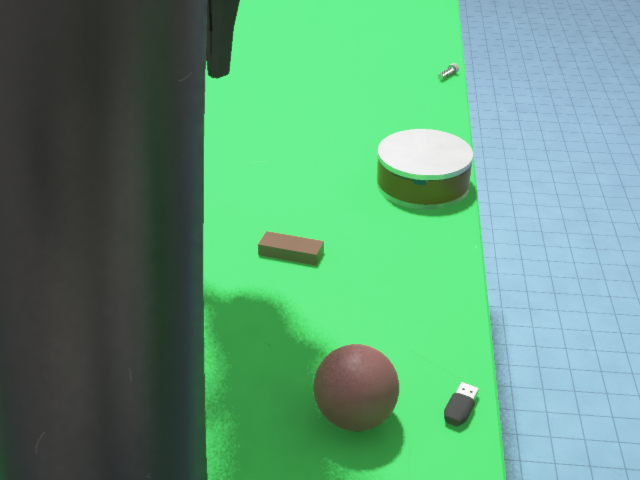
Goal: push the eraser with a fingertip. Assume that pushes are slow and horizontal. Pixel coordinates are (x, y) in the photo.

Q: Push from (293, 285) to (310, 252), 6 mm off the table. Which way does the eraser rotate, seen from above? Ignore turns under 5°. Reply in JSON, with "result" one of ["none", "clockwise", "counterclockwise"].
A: {"result": "counterclockwise"}
